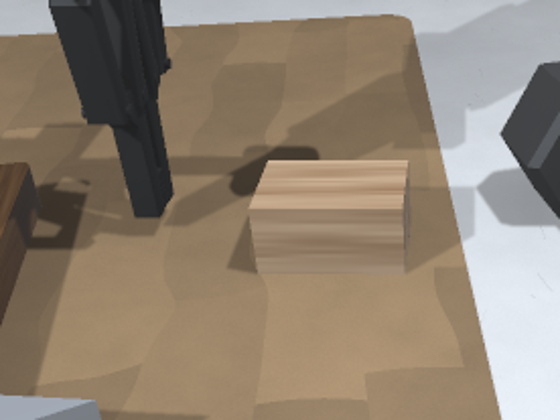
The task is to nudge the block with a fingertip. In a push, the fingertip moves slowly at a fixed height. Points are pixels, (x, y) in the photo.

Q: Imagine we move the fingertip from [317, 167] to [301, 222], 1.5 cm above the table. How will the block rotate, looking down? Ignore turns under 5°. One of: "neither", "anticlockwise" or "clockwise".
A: anticlockwise
